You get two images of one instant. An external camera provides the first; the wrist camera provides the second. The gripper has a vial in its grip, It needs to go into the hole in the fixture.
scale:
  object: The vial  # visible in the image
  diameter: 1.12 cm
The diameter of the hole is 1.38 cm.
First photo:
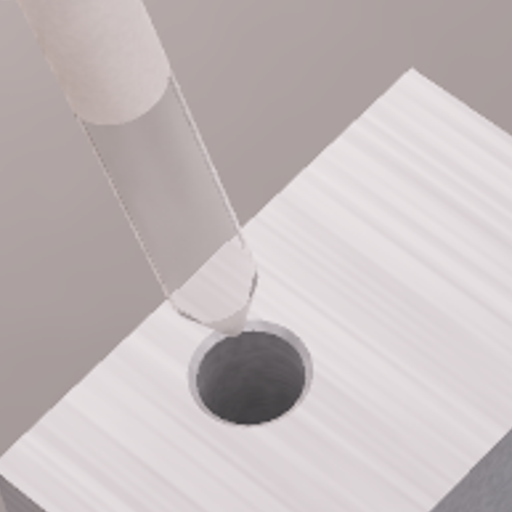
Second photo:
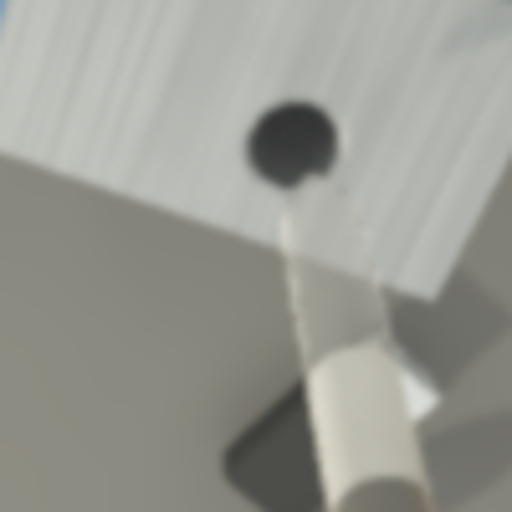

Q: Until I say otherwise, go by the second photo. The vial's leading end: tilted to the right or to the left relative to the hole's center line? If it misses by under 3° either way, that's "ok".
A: ok
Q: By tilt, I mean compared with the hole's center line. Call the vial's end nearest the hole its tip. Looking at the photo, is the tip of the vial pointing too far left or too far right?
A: It's pointing too far left.
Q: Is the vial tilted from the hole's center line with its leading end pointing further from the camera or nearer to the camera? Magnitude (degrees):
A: nearer, 9°
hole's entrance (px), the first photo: [250, 373]
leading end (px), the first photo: [233, 327]
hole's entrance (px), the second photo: [295, 148]
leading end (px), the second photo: [312, 183]
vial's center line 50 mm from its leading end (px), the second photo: [356, 392]
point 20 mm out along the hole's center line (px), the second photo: [301, 200]
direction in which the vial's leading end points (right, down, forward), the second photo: [0.01, -0.71, 0.70]
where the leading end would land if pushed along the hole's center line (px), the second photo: [307, 149]
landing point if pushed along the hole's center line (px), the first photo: [243, 385]
